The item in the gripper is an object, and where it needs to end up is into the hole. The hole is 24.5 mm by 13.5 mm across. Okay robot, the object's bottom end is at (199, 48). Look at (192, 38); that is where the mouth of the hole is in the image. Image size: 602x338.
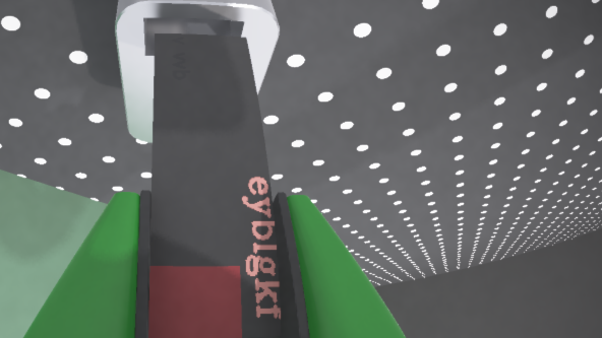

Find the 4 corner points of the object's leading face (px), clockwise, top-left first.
(157, 33), (243, 37), (236, 63), (157, 60)
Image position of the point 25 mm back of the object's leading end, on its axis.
(205, 131)
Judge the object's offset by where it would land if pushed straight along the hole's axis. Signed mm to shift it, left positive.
1.4 mm
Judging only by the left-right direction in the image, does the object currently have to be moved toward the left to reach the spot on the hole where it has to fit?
Yes
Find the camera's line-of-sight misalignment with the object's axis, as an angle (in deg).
44.2
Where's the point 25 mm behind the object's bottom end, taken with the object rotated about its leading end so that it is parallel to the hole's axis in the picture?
(205, 131)
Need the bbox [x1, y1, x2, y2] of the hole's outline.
[143, 17, 244, 58]
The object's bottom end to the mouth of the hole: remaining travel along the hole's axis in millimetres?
3.8 mm
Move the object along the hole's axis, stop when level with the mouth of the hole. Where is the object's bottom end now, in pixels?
(198, 38)
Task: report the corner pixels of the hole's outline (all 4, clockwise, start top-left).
(143, 17), (244, 21), (235, 58), (145, 55)
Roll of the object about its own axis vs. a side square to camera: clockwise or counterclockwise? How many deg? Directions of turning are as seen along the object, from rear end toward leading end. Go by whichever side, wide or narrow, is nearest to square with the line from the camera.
8.4 degrees clockwise
